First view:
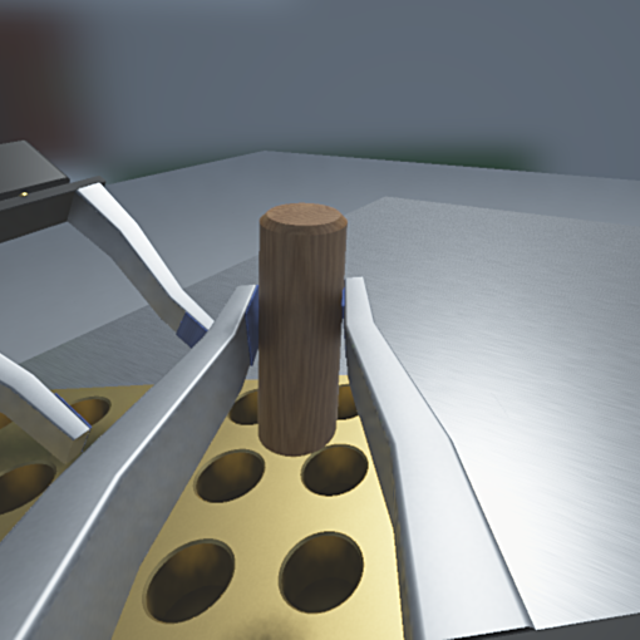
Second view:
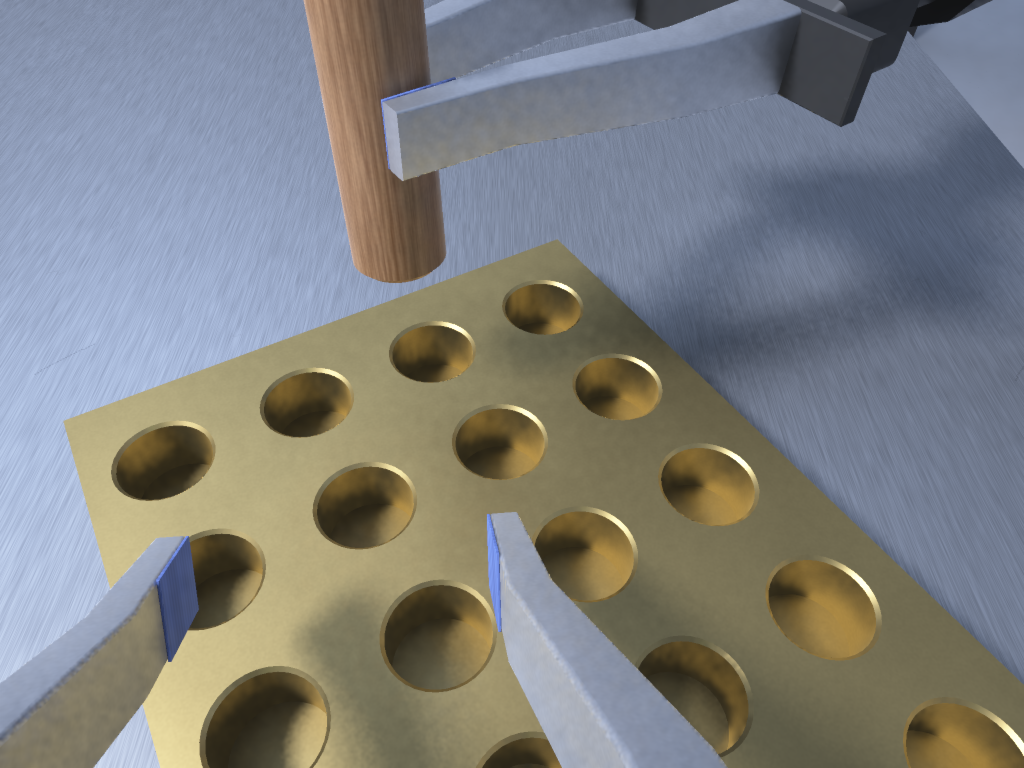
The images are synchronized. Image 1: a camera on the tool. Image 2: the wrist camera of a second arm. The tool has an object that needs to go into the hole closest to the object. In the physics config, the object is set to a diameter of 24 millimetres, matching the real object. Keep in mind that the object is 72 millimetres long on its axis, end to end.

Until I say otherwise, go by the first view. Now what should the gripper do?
Swing the object's top 6° to the left and 2° further from the camera, pivoting on its bottom. Shift the object 3.6 mm to the right and 10.5 mm nearer to the camera. Then guide it straight in.
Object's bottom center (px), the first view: (297,432)
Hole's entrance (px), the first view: (321,569)
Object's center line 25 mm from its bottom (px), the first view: (299,362)
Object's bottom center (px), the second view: (400,260)
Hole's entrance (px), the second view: (432,350)
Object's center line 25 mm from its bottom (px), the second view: (388,171)
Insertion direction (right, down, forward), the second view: [-0.02, 0.67, 0.74]
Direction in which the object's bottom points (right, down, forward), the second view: [0.02, 0.74, 0.67]
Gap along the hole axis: 43.0 mm
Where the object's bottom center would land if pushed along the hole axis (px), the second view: (413,374)
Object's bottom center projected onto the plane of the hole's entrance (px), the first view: (307,542)
